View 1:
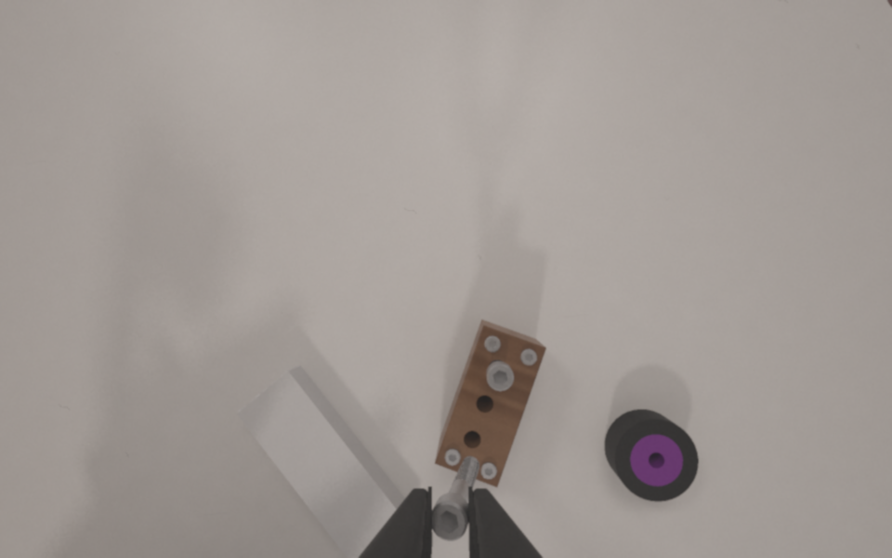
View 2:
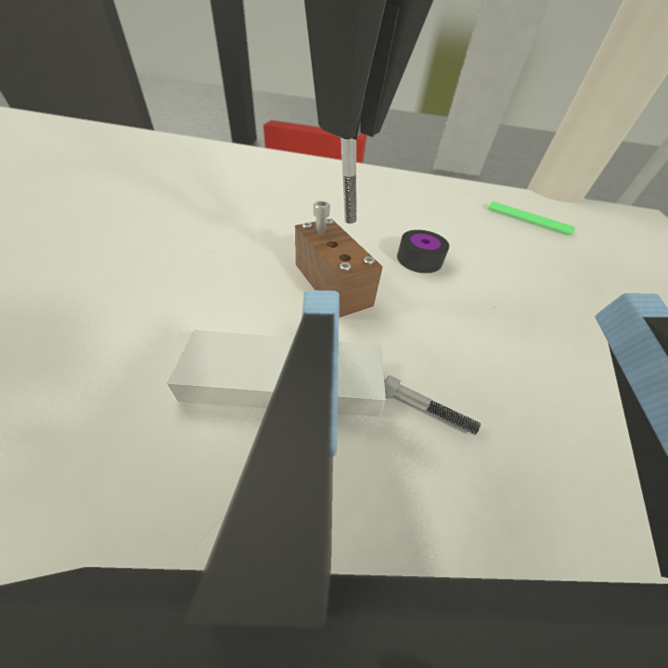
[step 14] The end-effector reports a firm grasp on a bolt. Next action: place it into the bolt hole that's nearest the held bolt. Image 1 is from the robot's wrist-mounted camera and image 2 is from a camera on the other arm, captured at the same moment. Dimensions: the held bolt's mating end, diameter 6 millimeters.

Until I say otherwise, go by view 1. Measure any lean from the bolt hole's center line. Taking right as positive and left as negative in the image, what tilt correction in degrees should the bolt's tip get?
-8°
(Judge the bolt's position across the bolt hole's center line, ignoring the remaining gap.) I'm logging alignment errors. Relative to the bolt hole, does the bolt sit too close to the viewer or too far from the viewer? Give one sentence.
It sits too far from the viewer.
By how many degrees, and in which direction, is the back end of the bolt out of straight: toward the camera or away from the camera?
4°, toward the camera
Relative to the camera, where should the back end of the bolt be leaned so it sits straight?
Away from the camera
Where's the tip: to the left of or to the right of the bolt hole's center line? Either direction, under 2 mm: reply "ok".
ok
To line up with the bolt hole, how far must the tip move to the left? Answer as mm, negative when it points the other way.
-1
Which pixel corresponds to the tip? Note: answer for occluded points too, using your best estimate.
(470, 465)
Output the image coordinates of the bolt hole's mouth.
(472, 439)
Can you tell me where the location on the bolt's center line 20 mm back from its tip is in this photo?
(461, 488)
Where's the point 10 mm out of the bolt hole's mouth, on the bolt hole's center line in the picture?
(472, 449)
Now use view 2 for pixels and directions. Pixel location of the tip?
(350, 220)
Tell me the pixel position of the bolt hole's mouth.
(345, 257)
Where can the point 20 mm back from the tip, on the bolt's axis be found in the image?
(349, 176)
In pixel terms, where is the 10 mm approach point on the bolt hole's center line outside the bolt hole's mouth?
(347, 240)
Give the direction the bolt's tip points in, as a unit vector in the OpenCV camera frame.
[0.07, 0.64, 0.76]
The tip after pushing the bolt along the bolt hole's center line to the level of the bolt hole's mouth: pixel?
(346, 259)
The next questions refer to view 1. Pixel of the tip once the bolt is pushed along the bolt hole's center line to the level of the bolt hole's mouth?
(470, 442)
